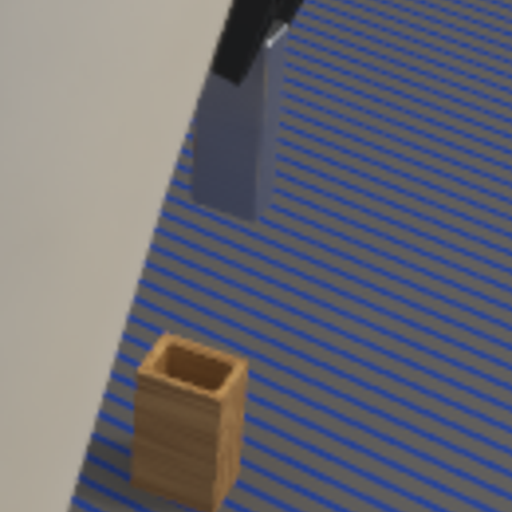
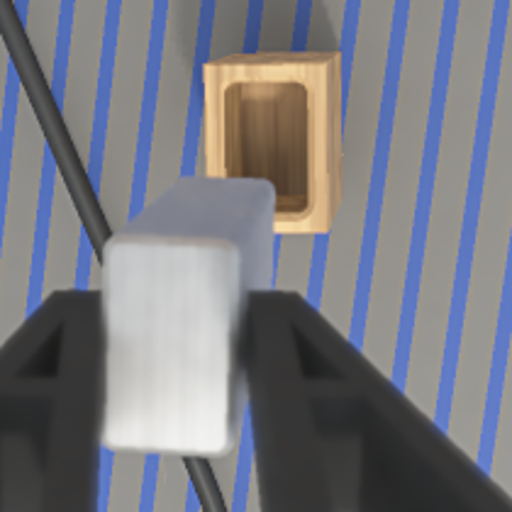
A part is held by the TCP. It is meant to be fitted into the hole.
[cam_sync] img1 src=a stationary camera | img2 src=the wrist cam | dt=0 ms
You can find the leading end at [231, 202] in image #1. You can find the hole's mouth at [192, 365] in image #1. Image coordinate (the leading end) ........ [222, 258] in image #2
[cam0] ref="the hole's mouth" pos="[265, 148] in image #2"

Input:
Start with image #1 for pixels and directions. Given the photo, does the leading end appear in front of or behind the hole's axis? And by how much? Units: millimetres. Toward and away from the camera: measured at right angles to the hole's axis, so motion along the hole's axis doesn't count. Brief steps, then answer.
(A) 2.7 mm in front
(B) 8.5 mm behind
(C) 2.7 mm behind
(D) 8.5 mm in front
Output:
Leading end at [231, 202], hole at [192, 365]
Gap along the axis ≈ 64.2 mm
Pushed straight in, it lands at [218, 373]
Its miss has a component of 6.2 px toward the viewer
Scale that way ≈ 2.27 px/mm
Offset = 6.2 / 2.27 = 2.7 mm
=> A
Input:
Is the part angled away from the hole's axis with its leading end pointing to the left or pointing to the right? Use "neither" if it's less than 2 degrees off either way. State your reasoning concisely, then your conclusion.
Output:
Leading end at [231, 202]
30 mm back along its center line: [237, 113]
If it were straight, that would be at [237, 115]
The difference has a component of 0.3 px to the right
At about 3.68 px/mm, that's 0.3 / 3.68 = 0.1 mm
Its back end leans asin(0.1 / 30) = 0° that way
=> neither
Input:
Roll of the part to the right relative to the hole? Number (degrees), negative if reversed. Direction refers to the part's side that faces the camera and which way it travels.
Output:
-3
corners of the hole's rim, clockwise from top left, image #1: [169, 340], [235, 363], [216, 390], [149, 366]
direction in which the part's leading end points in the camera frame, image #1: [-0.02, 0.84, 0.55]
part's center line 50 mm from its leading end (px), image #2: [178, 330]
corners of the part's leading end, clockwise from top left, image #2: [180, 181], [269, 184], [264, 335], [176, 331]
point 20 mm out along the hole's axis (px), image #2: [253, 160]
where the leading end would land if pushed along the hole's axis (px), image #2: [268, 199]
